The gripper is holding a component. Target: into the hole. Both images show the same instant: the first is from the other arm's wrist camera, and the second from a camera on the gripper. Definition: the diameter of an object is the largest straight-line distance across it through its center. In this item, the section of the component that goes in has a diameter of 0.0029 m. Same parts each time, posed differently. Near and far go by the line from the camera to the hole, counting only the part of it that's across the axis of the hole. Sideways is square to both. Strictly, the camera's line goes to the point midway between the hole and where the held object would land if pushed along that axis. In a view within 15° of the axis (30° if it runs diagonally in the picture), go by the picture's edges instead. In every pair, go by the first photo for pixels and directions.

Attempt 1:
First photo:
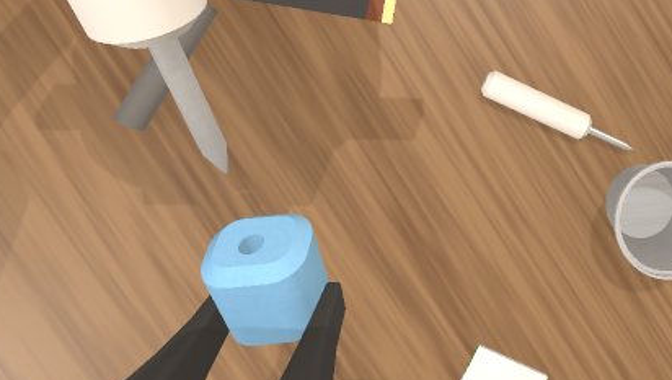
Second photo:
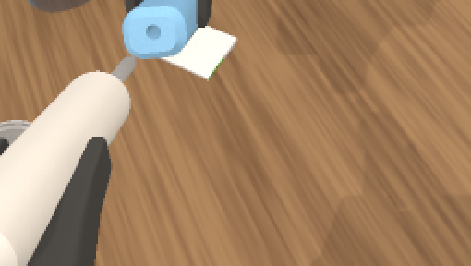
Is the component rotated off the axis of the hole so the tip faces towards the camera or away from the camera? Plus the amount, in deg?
1.7° towards

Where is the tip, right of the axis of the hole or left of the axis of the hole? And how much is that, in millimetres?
0.5 mm right

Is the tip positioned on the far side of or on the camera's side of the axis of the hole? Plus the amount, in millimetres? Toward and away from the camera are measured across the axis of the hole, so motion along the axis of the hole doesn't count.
0.8 mm to the far side
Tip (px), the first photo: [225, 172]
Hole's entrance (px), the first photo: [251, 244]

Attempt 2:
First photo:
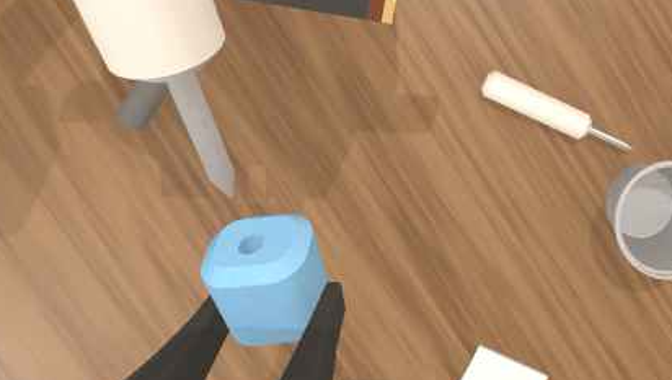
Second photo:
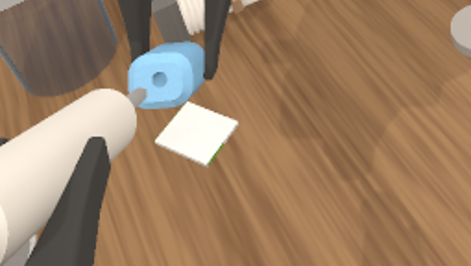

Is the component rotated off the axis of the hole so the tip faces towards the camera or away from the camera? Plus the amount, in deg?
0.0°

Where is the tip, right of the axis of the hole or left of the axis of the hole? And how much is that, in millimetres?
0.0 mm

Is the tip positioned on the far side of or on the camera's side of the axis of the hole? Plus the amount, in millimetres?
0.0 mm
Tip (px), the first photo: [231, 197]
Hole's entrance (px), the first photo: [251, 244]

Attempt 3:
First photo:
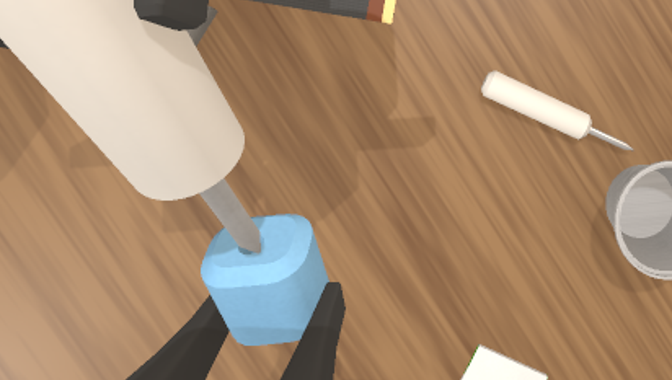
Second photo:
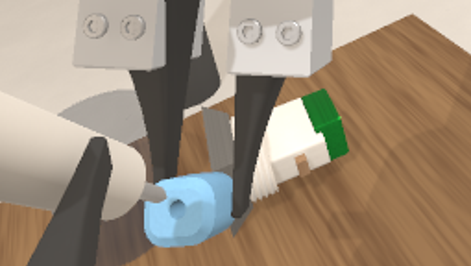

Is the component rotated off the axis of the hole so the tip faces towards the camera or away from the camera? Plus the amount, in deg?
9.3° away

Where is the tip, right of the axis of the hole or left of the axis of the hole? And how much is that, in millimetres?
0.5 mm right

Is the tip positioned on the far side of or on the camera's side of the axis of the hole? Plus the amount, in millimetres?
3.0 mm to the camera's side
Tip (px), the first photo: [259, 252]
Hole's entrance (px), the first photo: [251, 244]

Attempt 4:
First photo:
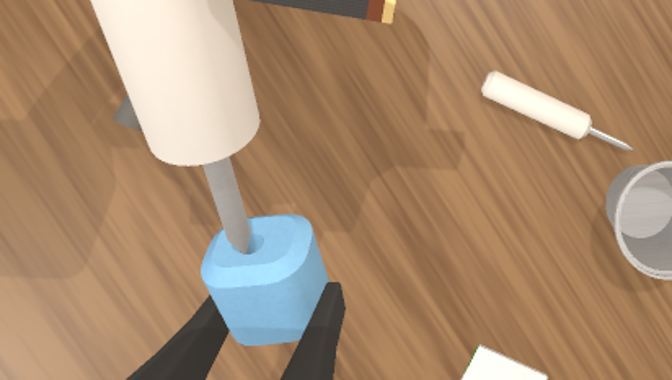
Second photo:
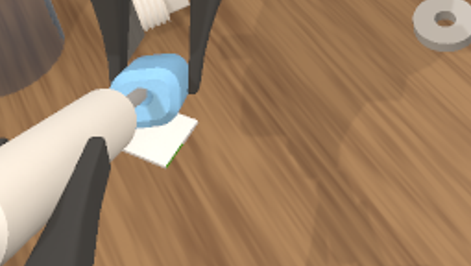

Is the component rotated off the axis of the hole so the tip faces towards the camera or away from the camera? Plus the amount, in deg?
4.4° away

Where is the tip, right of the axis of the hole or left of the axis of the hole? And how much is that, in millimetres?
1.1 mm left

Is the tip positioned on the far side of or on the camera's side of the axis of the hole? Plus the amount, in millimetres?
1.1 mm to the camera's side
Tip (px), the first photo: [244, 253]
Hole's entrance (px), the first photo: [251, 244]

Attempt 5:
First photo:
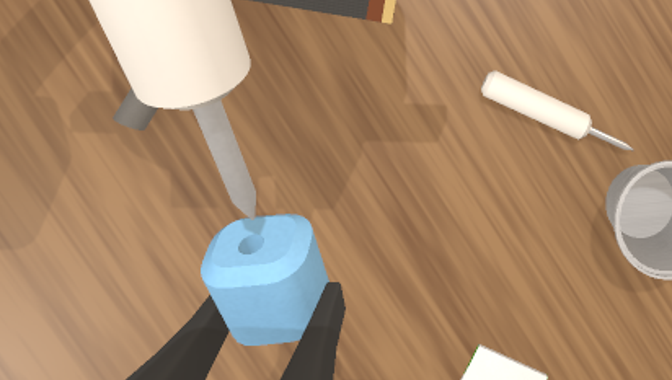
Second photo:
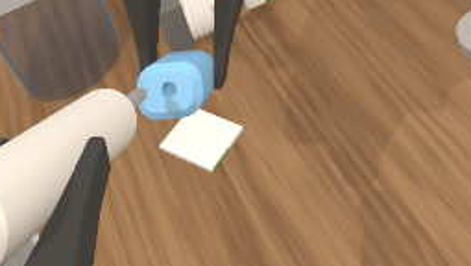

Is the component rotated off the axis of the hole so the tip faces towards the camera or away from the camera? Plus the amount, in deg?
0.0°

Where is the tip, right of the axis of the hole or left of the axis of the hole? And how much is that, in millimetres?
1.3 mm right

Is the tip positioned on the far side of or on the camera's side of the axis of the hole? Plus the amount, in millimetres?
2.9 mm to the camera's side
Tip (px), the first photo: [253, 218]
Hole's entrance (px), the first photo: [251, 244]
